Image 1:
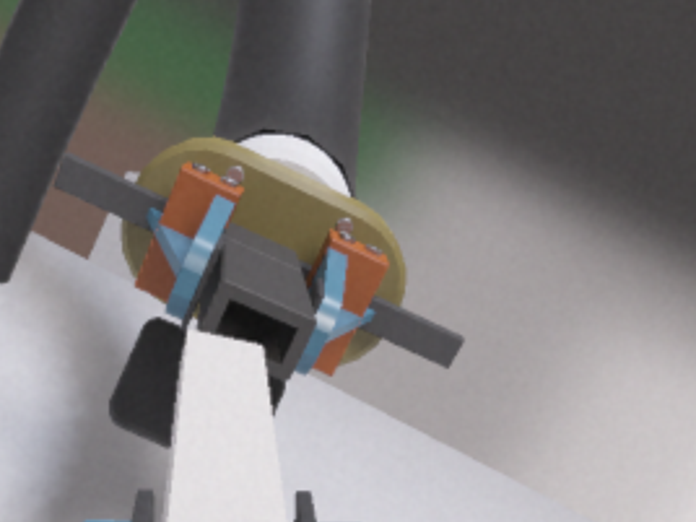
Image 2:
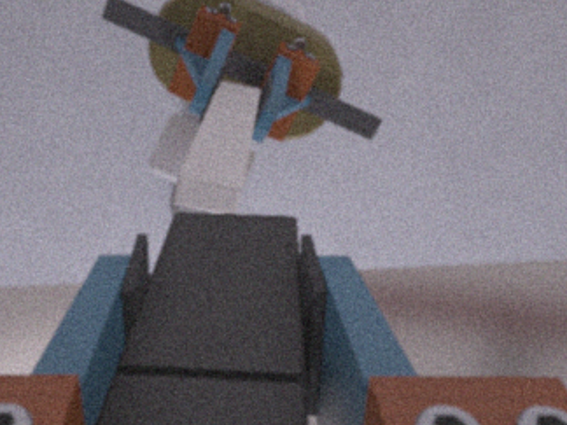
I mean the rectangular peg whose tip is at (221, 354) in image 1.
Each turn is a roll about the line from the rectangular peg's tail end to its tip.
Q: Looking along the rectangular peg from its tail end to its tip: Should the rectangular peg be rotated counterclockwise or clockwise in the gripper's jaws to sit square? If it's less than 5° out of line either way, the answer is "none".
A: Counterclockwise
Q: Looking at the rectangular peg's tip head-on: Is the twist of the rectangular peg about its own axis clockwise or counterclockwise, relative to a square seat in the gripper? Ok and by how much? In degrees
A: Counterclockwise, 12°
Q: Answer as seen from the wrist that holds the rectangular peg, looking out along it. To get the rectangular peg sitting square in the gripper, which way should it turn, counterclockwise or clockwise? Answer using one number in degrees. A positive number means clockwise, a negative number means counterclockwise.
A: -12
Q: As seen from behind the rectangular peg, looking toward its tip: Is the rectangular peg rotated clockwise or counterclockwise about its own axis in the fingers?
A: Clockwise
